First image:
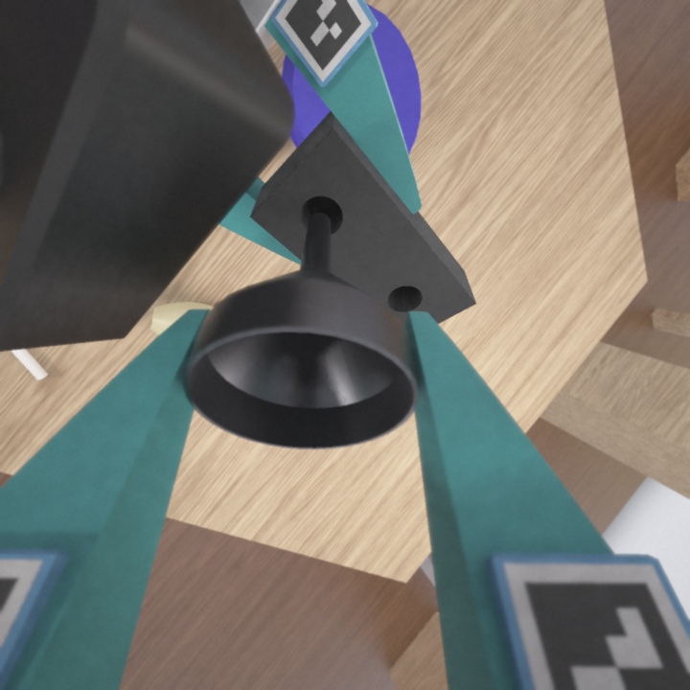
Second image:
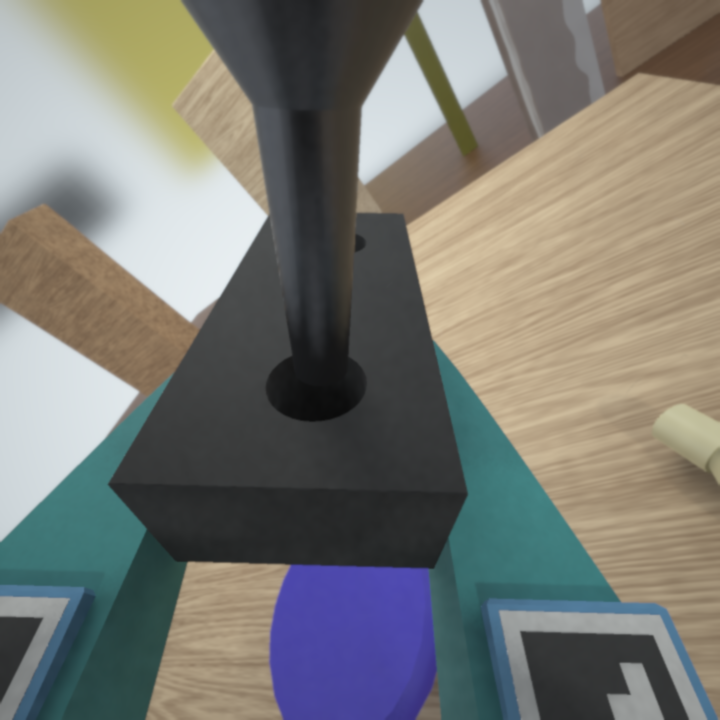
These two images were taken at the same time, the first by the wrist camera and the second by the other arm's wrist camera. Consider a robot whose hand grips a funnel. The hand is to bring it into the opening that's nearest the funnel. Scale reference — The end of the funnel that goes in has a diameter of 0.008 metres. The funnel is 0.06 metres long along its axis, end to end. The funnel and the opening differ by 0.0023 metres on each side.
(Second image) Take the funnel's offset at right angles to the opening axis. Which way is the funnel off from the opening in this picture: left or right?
right
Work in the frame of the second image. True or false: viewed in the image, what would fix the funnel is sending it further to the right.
False
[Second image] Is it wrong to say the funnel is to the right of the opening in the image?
No
